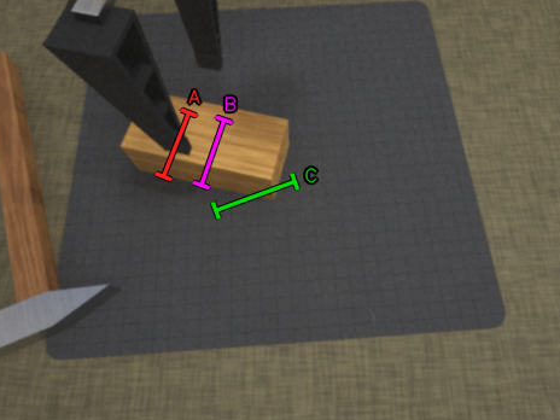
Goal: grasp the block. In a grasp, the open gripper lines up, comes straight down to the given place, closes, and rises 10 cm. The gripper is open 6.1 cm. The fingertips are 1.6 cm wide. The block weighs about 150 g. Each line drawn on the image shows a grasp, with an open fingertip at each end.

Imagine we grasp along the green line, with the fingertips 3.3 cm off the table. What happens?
A finger catches its edge, and pushes it aside.
